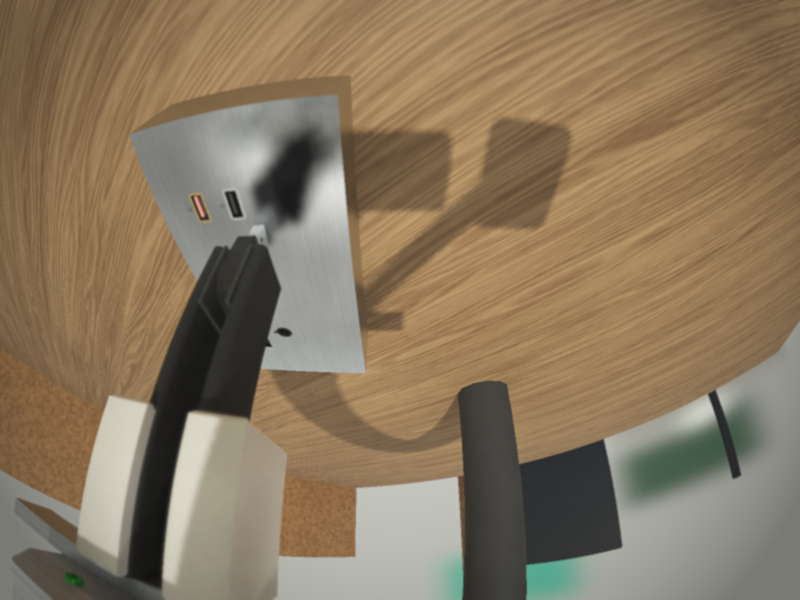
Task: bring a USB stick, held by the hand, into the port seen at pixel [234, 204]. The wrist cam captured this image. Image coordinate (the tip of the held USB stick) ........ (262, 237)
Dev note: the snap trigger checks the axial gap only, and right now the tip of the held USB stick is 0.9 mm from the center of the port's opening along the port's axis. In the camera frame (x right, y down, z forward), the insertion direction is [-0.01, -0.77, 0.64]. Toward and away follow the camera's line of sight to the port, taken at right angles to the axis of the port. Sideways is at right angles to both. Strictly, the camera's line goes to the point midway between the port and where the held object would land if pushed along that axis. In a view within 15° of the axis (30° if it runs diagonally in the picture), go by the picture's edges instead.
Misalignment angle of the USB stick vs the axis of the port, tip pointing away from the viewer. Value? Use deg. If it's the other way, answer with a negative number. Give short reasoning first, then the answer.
Tip at (262, 237)
10 mm back along its center line: (254, 252)
If it were straight, that would be at (254, 254)
The difference has a component of 2.0 px toward the viewer
At about 1.82 px/mm, that's 2.0 / 1.82 = 1.1 mm
Its back end leans asin(1.1 / 10) = 6° that way, so its tip points away from the viewer
Answer: 6

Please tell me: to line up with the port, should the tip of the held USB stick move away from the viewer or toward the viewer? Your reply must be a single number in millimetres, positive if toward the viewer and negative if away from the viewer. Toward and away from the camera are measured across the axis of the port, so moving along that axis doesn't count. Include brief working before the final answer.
Tip at (262, 237), port at (234, 204)
Gap along the axis ≈ 0.9 mm
Pushed straight in, it lands at (262, 236)
Its miss has a component of 14.9 px away from the viewer
Scale that way ≈ 1.91 px/mm
Offset = 14.9 / 1.91 = 7.8 mm
Answer: 7.8

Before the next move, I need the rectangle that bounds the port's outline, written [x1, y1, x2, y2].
[224, 190, 244, 218]

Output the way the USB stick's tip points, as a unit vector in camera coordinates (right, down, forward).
[-0.04, -0.70, 0.72]

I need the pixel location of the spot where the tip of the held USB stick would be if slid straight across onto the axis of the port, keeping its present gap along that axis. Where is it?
(233, 205)
